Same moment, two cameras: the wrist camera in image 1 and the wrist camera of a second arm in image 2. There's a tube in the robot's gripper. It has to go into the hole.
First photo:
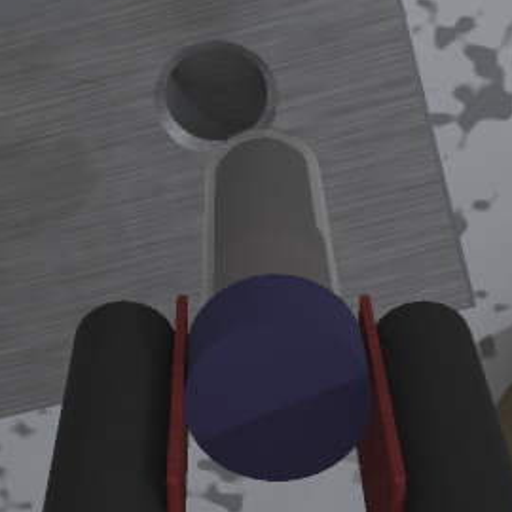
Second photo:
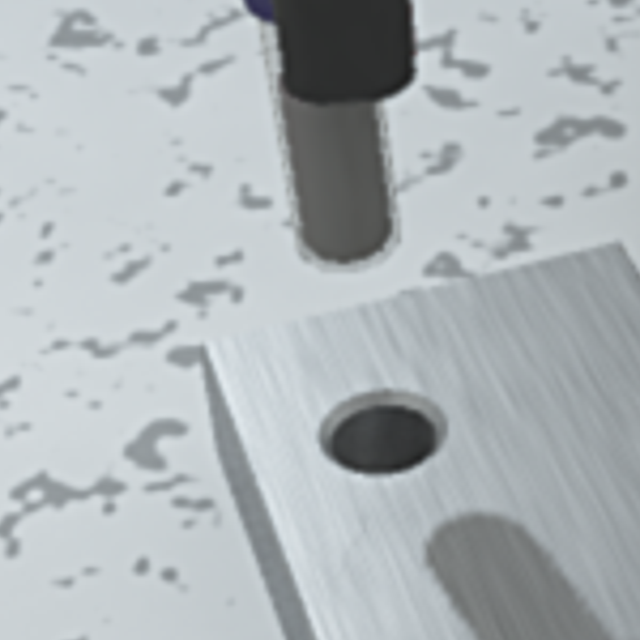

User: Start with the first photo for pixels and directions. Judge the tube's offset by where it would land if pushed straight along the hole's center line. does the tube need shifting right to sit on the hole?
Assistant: no
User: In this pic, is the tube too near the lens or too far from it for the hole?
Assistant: Too near
